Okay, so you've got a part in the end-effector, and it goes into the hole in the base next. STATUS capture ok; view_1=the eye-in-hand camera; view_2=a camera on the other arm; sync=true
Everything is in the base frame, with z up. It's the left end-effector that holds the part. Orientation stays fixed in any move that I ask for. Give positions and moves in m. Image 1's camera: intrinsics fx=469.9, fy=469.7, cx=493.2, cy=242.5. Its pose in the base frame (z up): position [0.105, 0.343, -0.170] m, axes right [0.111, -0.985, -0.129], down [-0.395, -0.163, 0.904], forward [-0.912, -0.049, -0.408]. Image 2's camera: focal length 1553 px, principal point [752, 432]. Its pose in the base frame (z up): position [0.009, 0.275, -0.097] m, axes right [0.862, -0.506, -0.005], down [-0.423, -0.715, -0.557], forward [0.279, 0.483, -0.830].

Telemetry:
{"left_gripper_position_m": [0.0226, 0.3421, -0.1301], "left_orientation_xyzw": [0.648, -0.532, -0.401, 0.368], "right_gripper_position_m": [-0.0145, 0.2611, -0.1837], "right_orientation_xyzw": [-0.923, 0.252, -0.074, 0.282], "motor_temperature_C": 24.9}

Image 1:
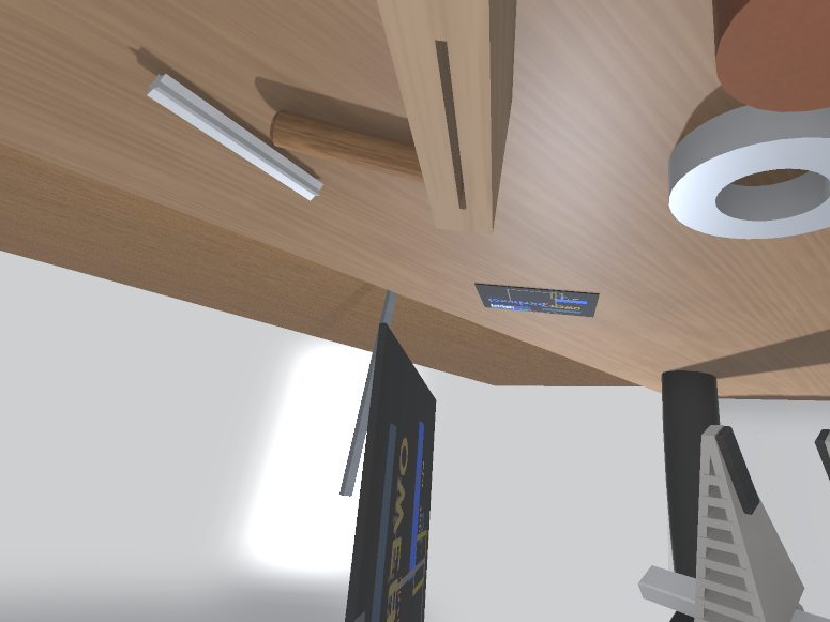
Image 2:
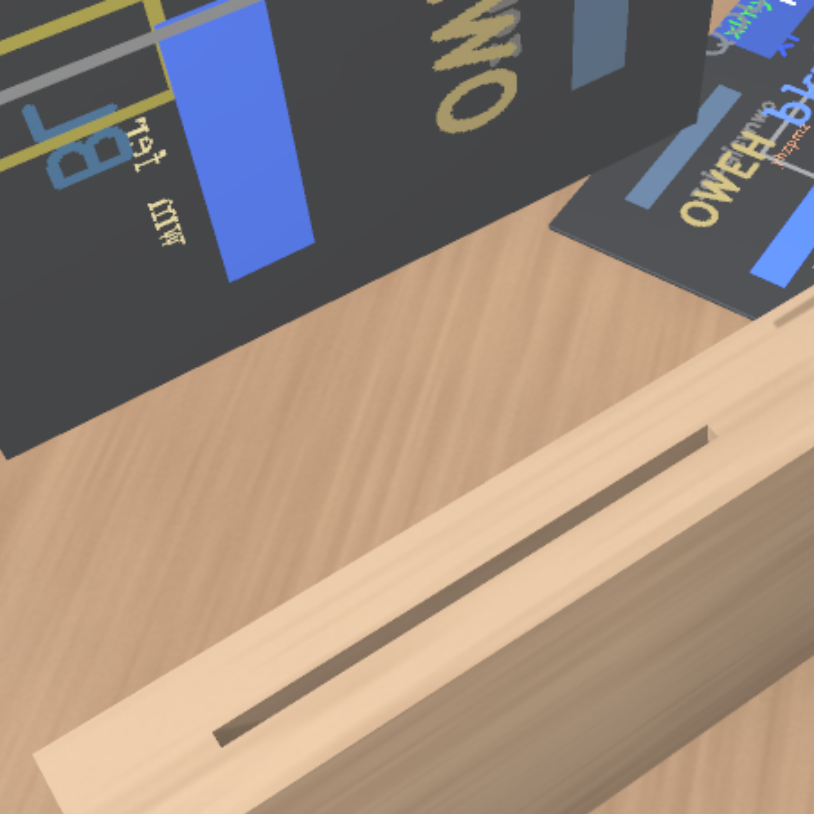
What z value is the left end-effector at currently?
-0.1301 m
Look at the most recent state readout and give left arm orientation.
[0.648, -0.532, -0.401, 0.368]
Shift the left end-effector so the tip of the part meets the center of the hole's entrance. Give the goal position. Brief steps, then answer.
Now at [0.0226, 0.3421, -0.1301]
Move by [0.0004, 0.0011, -0.0463]
x: 0.0226 + 0.0004 = 0.0230
y: 0.3421 + 0.0011 = 0.3432
z: -0.1301 - 0.0463 = -0.1764
=> [0.0230, 0.3432, -0.1764]
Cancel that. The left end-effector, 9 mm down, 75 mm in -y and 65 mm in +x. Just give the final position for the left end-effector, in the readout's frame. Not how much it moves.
[0.0876, 0.2671, -0.1391]
